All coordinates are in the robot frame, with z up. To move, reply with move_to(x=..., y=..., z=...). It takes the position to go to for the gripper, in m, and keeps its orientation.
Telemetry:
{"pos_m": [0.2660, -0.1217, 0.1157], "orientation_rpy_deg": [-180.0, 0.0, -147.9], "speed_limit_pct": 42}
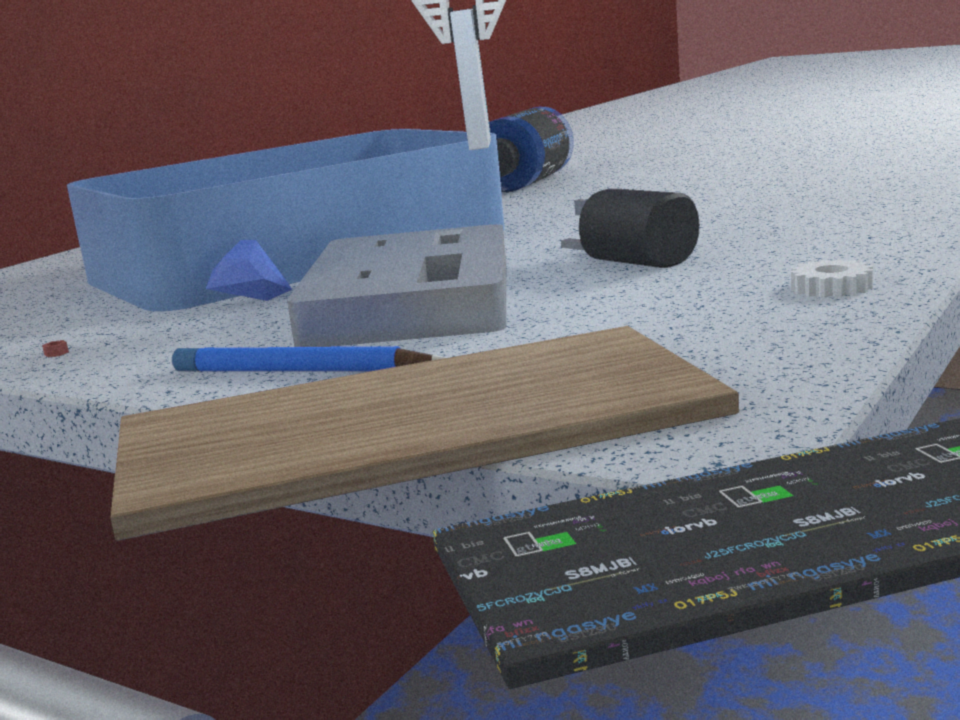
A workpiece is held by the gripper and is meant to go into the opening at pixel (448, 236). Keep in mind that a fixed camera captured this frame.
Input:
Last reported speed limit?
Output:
42%
